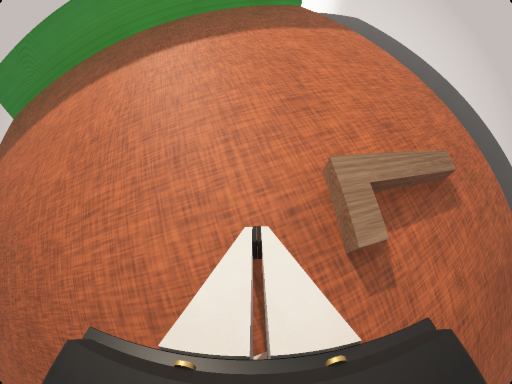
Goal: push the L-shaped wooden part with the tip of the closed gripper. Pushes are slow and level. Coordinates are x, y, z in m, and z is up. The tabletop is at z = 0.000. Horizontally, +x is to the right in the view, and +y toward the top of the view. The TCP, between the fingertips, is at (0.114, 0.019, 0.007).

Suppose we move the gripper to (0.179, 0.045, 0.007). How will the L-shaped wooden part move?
It slides along with almost no turn.

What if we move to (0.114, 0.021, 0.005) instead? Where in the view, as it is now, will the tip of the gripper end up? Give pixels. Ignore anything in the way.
(256, 231)

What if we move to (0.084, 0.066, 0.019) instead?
(211, 159)

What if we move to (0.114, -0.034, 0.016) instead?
(256, 325)
